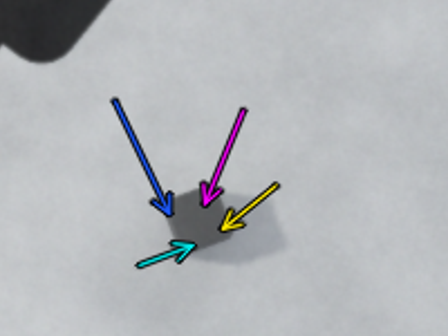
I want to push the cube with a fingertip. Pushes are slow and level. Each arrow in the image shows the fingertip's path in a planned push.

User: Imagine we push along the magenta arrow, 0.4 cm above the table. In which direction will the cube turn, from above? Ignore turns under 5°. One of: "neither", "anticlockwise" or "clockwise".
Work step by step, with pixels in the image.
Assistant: The push goes from (243, 110) to (205, 203).
In the image, it goes mostly down.
The center of mass is at (197, 220).
The push's line passes through the center of mass.
Pushing down, through the center of mass, slides it with almost no turn.
Answer: neither
